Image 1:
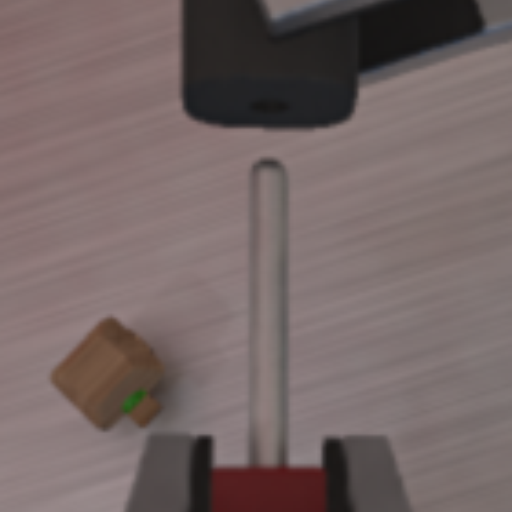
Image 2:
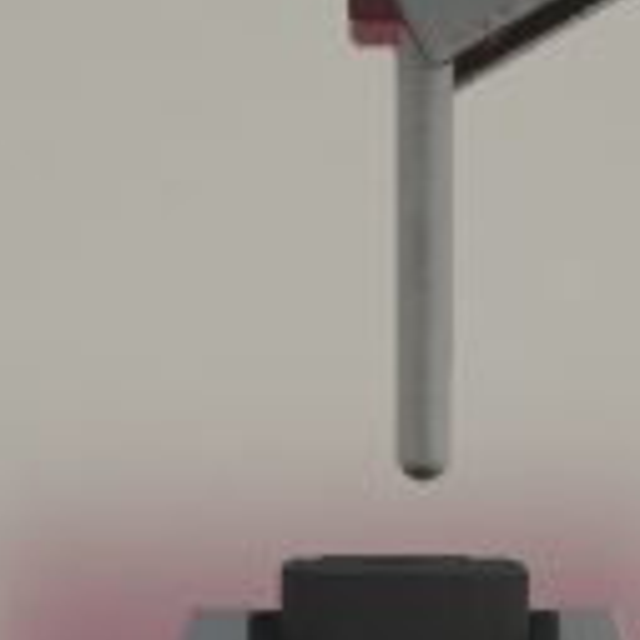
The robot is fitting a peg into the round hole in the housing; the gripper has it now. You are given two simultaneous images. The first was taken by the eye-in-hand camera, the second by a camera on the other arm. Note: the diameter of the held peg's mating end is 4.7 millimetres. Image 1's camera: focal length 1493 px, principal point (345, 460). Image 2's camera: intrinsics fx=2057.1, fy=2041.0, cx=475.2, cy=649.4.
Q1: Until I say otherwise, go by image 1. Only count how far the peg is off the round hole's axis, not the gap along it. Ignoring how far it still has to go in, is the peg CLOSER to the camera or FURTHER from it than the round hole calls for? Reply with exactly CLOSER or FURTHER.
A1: CLOSER
